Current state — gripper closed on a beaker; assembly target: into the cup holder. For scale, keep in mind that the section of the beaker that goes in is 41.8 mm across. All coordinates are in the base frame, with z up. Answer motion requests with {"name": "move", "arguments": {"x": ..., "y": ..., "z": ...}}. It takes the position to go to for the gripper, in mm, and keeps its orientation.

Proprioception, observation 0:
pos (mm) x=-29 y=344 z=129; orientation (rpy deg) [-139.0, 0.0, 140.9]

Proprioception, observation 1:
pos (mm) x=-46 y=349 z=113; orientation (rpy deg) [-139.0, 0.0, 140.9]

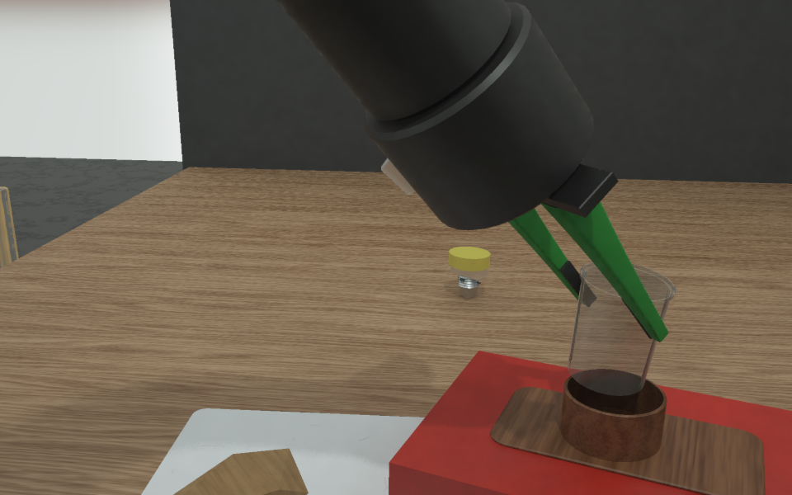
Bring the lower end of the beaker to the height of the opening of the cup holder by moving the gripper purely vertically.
{"name": "move", "arguments": {"x": -46, "y": 349, "z": 110}}
